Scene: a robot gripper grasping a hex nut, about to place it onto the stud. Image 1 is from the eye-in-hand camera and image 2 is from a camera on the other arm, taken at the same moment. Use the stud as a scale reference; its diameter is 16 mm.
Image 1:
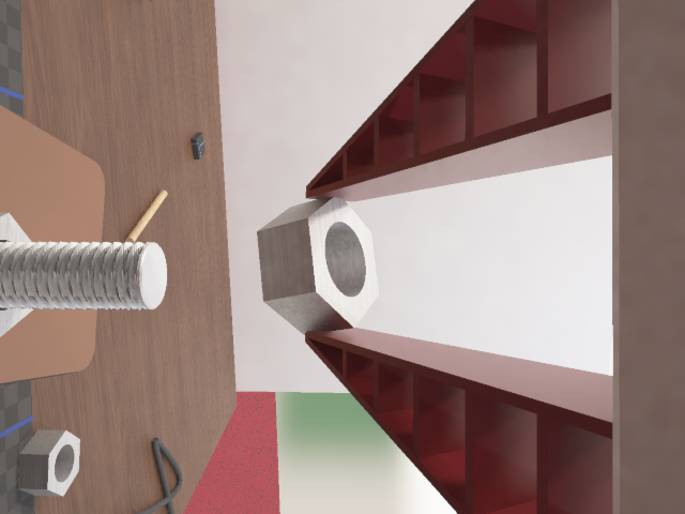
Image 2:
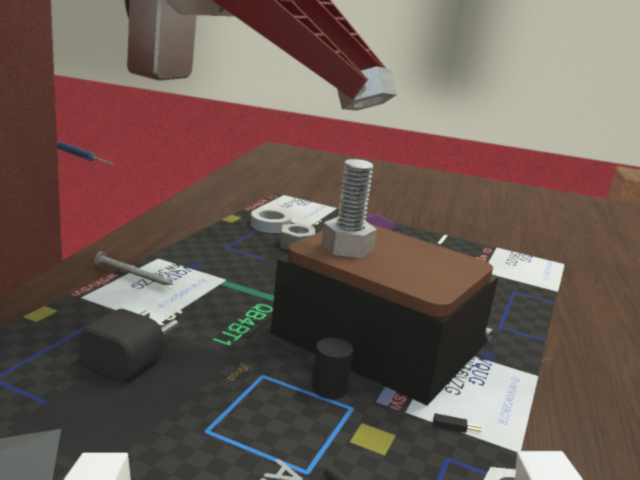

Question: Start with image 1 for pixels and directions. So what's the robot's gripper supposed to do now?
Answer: Swing the hex nut's rear end 10 degrees down in the image and 29 degrees farther from the camera, pivoting on its leading end. Shift the hex nut 1.5 mm down in the image and 0.7 mm closer to the camera. Then push it straight on.
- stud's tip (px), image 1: (155,275)
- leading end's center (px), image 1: (296,269)
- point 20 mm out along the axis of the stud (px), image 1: (241,276)
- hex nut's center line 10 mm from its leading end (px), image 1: (332,262)
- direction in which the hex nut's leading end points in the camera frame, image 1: [-0.84, 0.18, 0.51]
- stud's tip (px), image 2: (358,163)
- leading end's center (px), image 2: (369,102)
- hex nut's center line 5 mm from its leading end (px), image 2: (367,93)
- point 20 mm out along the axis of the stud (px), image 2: (363,126)
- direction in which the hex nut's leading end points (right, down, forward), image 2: [0.23, 0.97, -0.02]
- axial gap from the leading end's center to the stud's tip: 32.4 mm
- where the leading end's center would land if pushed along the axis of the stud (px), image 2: (361,162)
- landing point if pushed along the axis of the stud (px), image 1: (156,269)
